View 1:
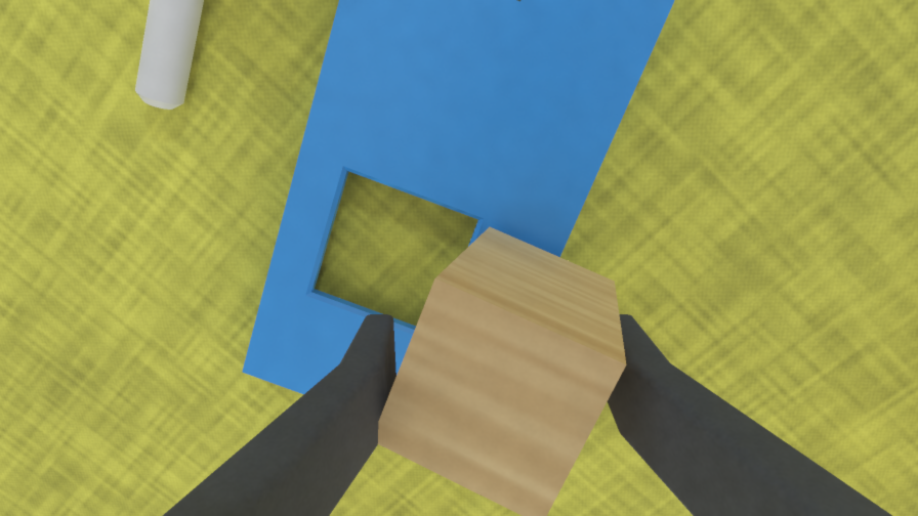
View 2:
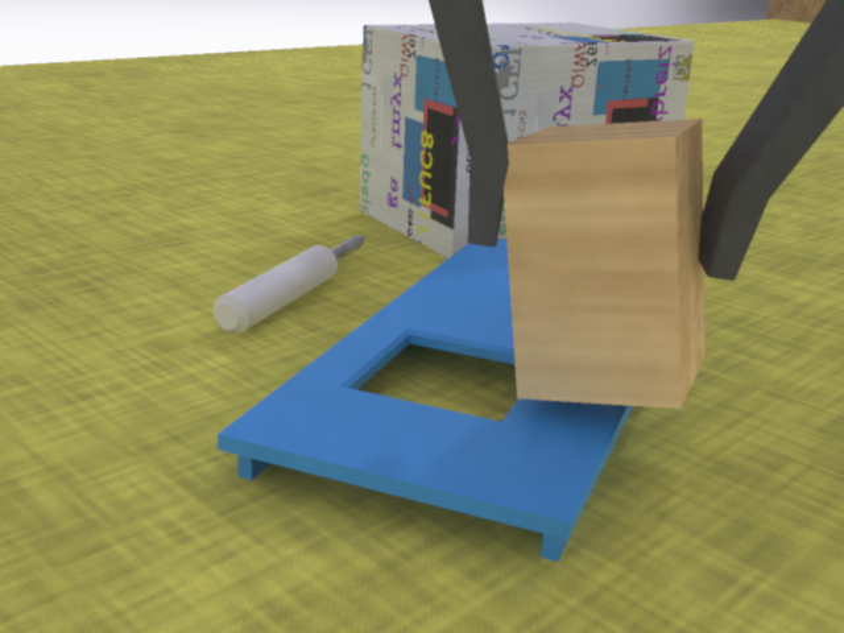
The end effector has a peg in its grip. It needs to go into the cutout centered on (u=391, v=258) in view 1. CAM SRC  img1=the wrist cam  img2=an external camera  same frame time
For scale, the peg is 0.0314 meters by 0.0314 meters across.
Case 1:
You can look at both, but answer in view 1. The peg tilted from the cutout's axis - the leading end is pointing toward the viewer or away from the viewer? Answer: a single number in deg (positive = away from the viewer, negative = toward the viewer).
4

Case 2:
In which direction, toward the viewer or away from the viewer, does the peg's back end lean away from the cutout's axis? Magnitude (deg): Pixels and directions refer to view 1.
toward, 4 deg

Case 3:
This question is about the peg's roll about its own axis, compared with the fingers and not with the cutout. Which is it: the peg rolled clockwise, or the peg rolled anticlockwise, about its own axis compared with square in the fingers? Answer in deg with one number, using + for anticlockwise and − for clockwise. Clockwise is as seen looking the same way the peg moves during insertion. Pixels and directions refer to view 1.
-22

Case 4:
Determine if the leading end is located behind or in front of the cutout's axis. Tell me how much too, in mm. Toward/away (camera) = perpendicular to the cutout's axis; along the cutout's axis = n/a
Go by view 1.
behind, 2.4 mm

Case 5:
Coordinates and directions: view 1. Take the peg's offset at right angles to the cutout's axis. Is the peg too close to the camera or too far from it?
Too far
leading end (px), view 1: [524, 311]
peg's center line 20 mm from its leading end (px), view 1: [513, 340]
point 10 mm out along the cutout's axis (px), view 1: [382, 272]
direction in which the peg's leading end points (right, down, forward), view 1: [0.22, -0.21, 0.95]
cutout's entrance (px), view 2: [450, 370]
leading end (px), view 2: [614, 376]
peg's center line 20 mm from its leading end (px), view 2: [611, 281]
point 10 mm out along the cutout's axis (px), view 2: [453, 328]
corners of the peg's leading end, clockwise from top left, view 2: [560, 349], [705, 355], [680, 408], [517, 398]
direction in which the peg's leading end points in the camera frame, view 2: [0.09, 0.96, 0.26]
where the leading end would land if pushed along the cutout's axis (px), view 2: [611, 401]
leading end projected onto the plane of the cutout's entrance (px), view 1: [524, 302]
